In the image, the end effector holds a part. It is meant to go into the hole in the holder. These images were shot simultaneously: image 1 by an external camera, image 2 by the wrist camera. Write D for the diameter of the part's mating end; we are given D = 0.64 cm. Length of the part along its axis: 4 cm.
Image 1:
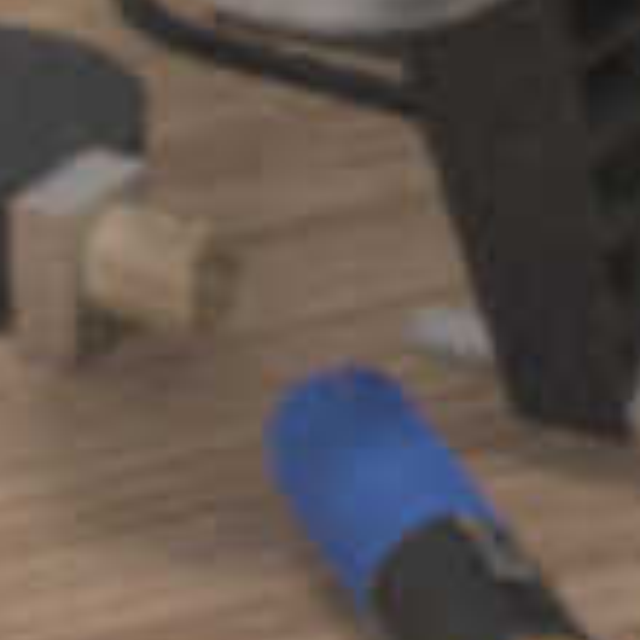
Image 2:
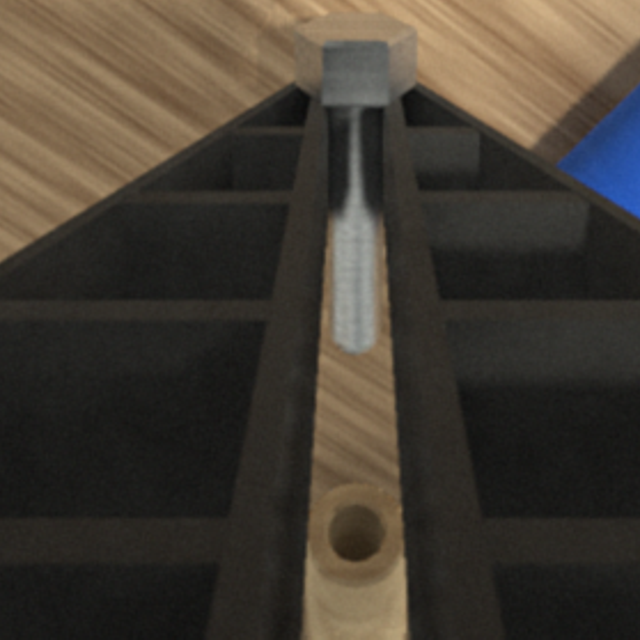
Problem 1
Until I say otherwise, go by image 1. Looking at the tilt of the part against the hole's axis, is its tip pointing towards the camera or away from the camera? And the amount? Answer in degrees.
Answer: 0°

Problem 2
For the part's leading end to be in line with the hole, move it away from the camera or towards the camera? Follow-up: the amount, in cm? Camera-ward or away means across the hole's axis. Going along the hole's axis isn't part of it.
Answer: 0.0 cm
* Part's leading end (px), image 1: (405, 328)
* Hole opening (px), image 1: (215, 281)
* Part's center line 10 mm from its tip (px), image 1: (478, 347)
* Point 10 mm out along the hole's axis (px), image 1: (286, 299)
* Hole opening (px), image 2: (355, 529)
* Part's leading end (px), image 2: (355, 347)
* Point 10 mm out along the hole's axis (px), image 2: (355, 462)
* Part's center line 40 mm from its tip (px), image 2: (355, 26)
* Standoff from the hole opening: 2.6 cm
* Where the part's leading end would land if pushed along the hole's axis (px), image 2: (355, 528)
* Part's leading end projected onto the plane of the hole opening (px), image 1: (215, 282)
